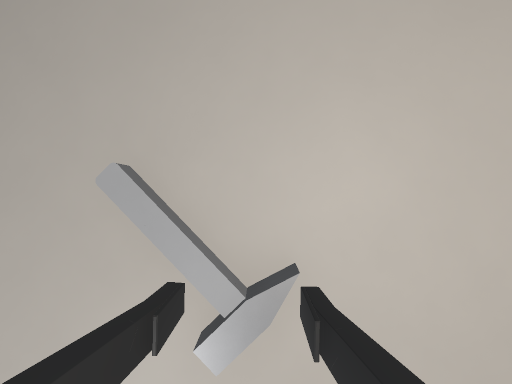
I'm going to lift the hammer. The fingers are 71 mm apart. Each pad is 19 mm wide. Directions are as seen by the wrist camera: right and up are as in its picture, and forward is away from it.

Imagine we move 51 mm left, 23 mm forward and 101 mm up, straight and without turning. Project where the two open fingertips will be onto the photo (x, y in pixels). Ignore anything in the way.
(123, 141) and (222, 143)

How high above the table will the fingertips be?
41 mm

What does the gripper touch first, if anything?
Nothing
